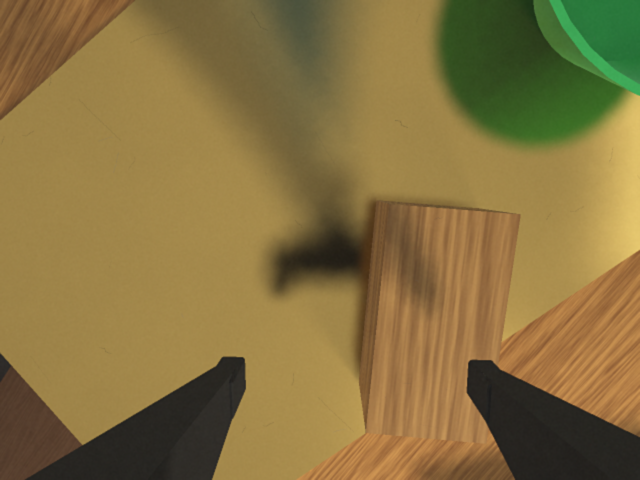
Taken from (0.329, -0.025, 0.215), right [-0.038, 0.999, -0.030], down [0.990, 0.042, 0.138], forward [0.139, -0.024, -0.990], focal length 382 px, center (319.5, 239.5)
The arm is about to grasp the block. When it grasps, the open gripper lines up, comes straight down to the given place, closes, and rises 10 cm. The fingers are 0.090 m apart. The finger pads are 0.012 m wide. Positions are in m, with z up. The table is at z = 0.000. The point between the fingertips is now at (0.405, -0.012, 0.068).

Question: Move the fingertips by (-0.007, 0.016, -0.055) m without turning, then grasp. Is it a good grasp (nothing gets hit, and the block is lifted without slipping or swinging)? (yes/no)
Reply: no

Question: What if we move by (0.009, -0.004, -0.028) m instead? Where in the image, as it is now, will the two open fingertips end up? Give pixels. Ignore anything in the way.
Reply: (251, 362) and (437, 365)

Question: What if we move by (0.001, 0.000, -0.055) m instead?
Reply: (267, 327) and (430, 329)

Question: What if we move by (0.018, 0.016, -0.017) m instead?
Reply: (288, 394) and (485, 397)
